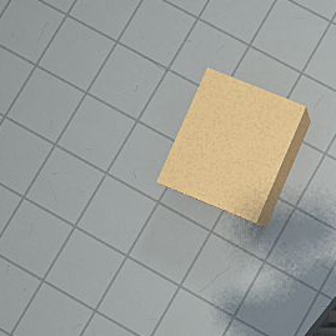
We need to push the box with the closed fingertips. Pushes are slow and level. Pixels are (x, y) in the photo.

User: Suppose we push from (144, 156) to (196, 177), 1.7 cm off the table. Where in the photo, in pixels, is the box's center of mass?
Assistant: (237, 150)

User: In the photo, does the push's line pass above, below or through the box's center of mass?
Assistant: Below it

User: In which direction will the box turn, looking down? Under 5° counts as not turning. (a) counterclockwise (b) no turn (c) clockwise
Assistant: a
